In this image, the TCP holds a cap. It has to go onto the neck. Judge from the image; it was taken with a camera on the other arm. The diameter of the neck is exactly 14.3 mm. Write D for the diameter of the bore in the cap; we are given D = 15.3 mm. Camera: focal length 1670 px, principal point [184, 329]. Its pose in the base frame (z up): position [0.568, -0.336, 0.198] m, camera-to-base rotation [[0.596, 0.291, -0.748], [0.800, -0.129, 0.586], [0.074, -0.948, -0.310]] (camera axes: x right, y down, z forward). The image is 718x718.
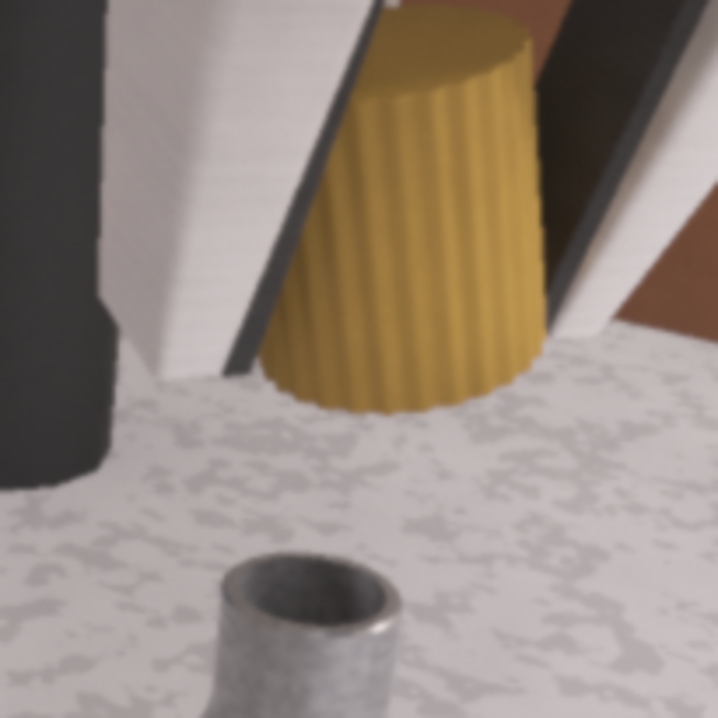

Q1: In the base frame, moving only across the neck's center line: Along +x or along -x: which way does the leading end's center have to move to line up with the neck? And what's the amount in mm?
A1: -x, 3.9 mm

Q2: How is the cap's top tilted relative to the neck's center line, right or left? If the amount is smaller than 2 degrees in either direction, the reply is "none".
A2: left

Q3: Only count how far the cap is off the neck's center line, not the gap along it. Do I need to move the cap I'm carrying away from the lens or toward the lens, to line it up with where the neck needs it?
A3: I need to move it away from the lens.

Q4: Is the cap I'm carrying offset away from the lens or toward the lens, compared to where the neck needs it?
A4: It's offset toward the lens.

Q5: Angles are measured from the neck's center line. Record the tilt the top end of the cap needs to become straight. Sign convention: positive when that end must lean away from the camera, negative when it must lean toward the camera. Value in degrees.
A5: 10°

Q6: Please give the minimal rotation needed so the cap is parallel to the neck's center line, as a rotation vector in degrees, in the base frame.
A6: [-14, 1, 0]

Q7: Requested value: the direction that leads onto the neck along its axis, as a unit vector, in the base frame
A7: [0.00, 0.00, -1.00]

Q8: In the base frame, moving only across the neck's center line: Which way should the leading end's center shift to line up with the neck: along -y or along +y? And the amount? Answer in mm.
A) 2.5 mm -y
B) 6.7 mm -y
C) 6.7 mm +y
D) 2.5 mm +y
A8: A
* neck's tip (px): [312, 590]
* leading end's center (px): [400, 345]
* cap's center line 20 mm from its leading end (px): [375, 85]
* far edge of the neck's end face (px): [318, 551]
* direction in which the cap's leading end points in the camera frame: [0.14, 0.89, 0.43]

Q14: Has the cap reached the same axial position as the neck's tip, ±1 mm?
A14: no
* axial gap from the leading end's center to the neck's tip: 21.2 mm
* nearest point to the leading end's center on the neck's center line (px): [340, 333]
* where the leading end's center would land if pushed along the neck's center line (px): [368, 603]
